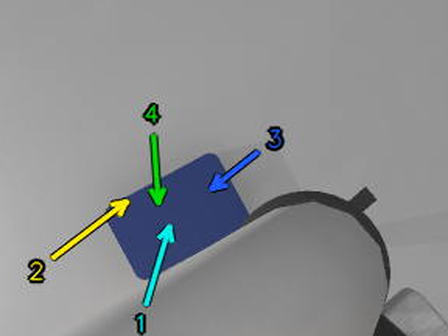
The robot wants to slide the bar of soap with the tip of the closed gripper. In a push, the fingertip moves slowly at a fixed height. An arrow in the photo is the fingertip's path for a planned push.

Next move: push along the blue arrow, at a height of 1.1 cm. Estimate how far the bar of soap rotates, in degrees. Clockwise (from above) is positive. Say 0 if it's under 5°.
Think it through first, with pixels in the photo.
The push goes from (257, 152) to (212, 188).
In the photo, it goes mostly left.
The center of mass is at (178, 216).
The push's line passes through the center of mass.
Pushing left, through the center of mass, slides it with almost no turn.
Answer: 0
